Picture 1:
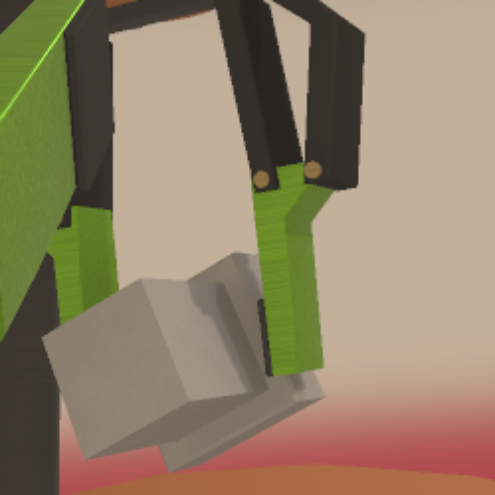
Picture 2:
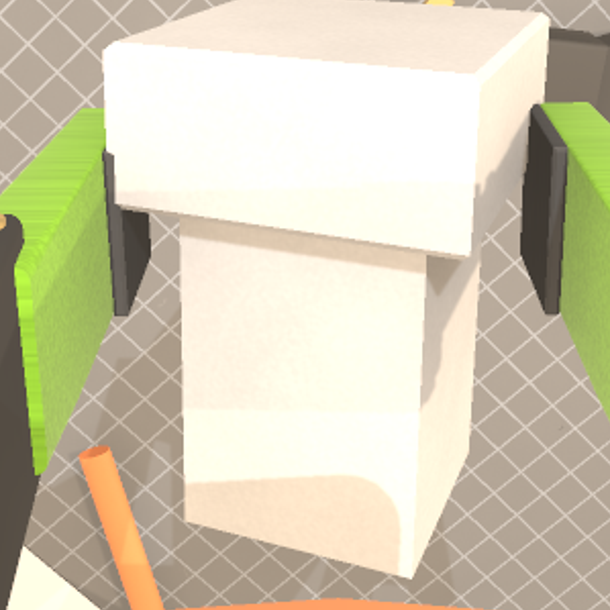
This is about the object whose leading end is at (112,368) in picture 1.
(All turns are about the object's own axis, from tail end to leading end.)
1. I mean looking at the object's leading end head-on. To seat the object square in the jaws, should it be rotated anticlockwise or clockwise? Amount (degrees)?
20° clockwise

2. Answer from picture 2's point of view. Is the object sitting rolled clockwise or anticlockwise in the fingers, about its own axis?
clockwise

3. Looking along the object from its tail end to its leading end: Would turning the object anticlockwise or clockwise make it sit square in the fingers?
anticlockwise

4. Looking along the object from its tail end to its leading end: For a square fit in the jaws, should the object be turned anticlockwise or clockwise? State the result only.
anticlockwise
